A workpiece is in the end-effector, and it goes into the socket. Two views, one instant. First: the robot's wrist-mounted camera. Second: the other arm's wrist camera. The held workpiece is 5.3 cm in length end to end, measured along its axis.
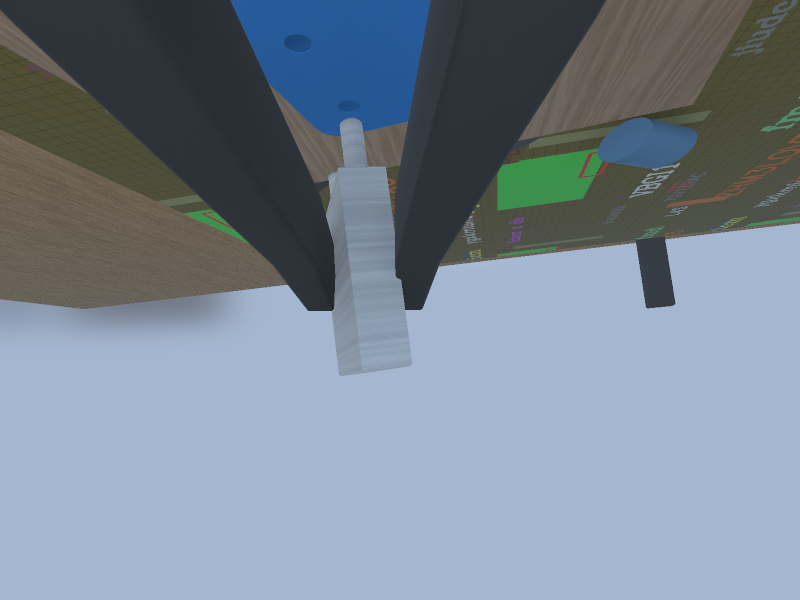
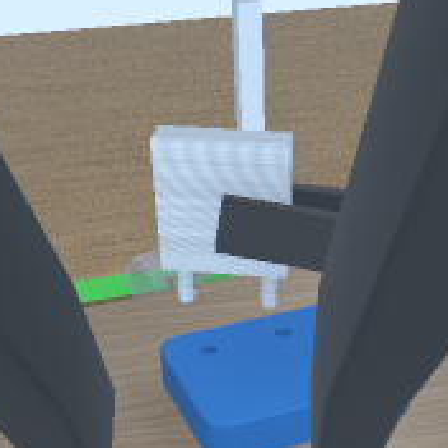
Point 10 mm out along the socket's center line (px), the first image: [329, 118]
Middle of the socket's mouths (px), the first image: [326, 78]
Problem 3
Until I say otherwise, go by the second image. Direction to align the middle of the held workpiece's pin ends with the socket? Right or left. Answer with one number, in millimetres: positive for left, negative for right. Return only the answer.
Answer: -5.7
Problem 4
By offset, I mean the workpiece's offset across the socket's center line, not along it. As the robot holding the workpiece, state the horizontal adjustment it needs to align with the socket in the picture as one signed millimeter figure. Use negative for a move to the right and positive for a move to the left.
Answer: -5.7 mm
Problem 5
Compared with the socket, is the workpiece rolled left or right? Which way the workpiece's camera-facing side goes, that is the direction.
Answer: Left
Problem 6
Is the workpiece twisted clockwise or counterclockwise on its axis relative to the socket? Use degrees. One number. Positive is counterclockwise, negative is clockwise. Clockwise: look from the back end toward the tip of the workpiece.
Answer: -31
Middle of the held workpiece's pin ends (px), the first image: [343, 150]
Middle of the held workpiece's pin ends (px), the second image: [227, 303]
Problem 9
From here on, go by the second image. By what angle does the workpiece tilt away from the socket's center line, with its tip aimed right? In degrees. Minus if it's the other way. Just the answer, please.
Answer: -1
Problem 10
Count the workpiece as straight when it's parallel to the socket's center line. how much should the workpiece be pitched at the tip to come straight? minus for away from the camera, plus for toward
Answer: +3°
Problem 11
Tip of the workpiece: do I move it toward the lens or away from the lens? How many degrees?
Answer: Toward the lens, 3°
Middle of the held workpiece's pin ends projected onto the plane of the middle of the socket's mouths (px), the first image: [338, 92]
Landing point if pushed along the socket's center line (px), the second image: [230, 345]
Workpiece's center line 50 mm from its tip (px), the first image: [368, 356]
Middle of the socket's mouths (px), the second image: [247, 340]
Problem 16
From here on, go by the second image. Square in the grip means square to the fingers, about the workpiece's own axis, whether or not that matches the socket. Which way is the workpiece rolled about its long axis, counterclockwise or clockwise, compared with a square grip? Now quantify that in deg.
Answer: Clockwise, 13°
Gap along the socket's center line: 15.3 mm
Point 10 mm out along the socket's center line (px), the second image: [246, 313]
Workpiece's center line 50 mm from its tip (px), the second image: [222, 146]
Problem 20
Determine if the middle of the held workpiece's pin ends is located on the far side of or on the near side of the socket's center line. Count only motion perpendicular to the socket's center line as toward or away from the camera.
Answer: Near side
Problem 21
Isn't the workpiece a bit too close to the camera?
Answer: Yes
